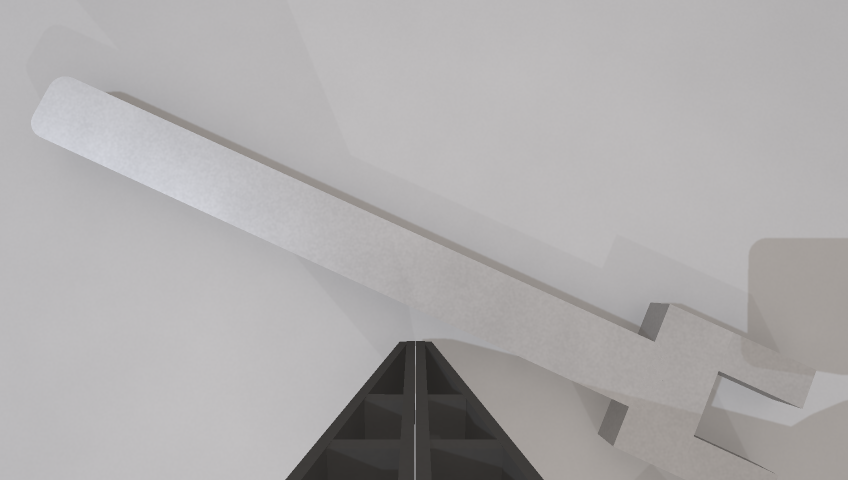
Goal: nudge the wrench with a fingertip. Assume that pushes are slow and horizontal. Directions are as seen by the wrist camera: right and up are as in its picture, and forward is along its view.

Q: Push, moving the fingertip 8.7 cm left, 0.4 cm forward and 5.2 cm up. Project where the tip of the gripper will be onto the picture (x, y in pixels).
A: (56, 148)

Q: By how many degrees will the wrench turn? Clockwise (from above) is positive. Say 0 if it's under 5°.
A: 0
